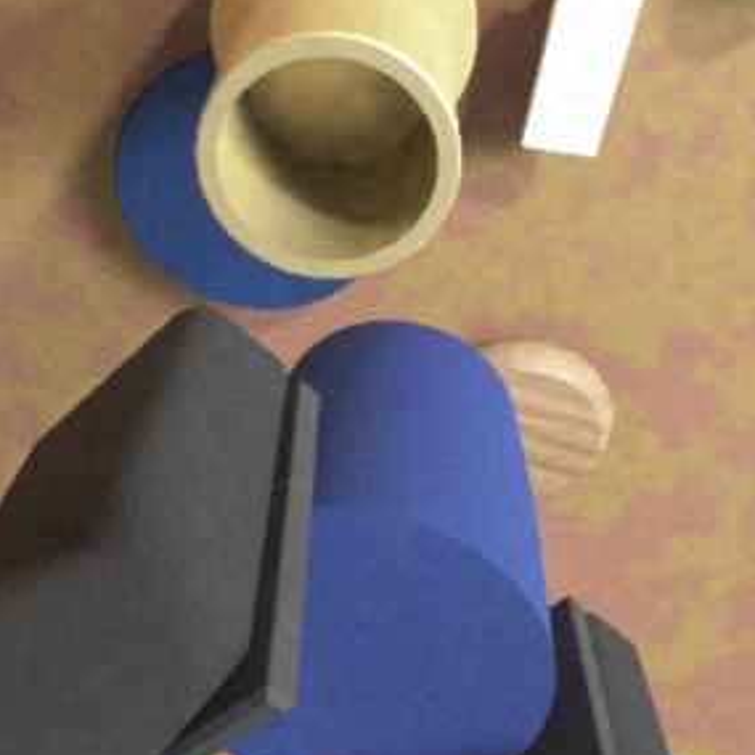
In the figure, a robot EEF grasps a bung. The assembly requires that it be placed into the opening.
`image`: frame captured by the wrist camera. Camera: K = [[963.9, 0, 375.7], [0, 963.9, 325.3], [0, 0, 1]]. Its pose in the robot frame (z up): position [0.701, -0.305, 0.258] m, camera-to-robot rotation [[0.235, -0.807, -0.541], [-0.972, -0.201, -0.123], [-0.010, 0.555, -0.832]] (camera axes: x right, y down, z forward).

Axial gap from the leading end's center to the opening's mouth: 38.3 mm
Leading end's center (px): [396, 426]

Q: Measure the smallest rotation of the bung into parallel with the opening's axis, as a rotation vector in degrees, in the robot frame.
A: [8, -4, 0]

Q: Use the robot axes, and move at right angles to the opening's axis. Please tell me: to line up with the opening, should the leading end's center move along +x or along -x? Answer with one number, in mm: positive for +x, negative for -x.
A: 9.6
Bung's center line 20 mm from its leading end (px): [372, 555]
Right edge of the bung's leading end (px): [515, 439]

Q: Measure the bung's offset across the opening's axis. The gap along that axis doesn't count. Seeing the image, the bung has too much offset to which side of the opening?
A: The right

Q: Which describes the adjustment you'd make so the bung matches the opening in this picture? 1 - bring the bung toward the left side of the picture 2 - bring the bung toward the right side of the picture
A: 1
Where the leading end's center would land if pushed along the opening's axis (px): [394, 246]

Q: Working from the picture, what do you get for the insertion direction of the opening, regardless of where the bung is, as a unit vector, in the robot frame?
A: [0.00, 0.00, -1.00]

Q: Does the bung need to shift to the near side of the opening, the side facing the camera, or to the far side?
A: near

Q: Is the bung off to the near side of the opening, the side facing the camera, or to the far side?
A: far
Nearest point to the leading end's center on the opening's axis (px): [308, 329]
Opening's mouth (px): [328, 165]

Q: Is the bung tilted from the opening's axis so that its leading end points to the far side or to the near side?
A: Far side

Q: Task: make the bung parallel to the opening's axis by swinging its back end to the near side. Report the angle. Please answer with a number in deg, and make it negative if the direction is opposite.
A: -6

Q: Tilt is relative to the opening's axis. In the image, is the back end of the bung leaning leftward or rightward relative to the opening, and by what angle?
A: Leftward, 7°

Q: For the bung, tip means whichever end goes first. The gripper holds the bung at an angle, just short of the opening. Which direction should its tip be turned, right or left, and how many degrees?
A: Left, 7 degrees
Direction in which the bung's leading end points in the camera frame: [0.12, -0.46, 0.88]
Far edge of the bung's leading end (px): [387, 519]
